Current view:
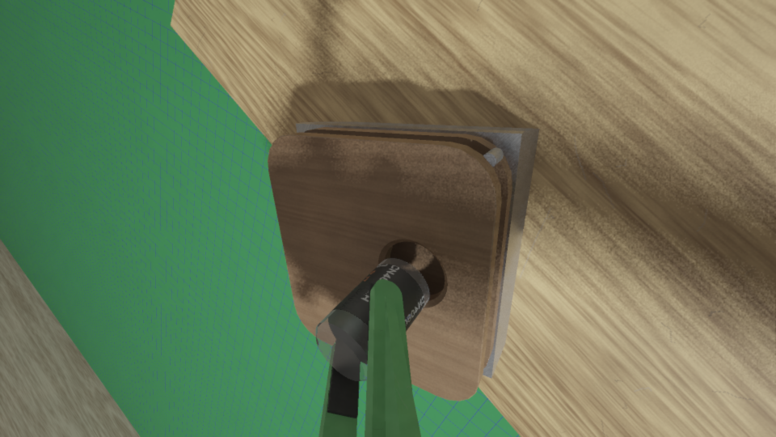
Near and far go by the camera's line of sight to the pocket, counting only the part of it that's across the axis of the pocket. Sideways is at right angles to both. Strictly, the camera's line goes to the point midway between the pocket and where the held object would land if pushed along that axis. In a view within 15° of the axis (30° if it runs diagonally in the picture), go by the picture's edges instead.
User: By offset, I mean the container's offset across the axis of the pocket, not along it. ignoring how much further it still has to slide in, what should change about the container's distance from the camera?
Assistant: make it closer
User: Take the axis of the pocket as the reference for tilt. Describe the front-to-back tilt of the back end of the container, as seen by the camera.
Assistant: Leaning away from the camera
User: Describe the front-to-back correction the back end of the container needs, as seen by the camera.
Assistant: Leaning toward the camera
